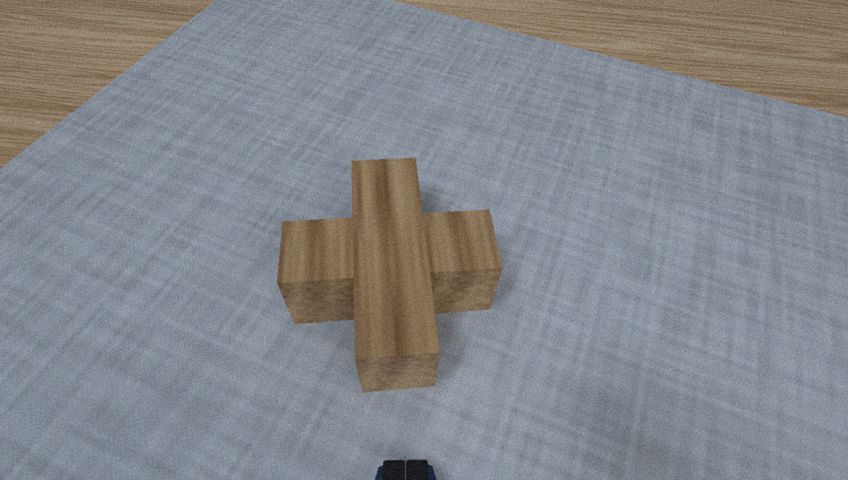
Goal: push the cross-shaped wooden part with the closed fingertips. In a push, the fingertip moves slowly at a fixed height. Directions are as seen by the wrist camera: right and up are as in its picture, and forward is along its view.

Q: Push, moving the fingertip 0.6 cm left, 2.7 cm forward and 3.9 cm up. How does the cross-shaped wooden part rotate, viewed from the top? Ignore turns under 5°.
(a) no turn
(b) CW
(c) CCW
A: a

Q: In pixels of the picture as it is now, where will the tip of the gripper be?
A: (392, 318)

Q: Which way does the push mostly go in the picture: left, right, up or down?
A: up

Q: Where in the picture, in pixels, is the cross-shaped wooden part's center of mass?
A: (390, 267)
